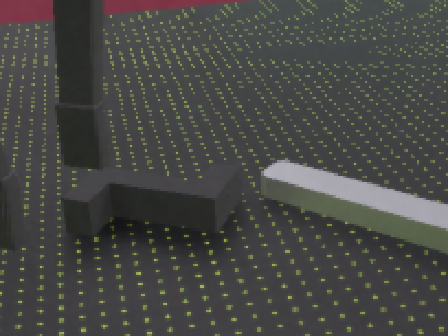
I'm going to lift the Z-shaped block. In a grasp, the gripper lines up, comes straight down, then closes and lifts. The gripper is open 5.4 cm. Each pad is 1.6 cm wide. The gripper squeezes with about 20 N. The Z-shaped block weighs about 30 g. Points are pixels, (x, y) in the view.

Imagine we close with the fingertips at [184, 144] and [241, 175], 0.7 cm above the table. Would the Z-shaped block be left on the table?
Yes
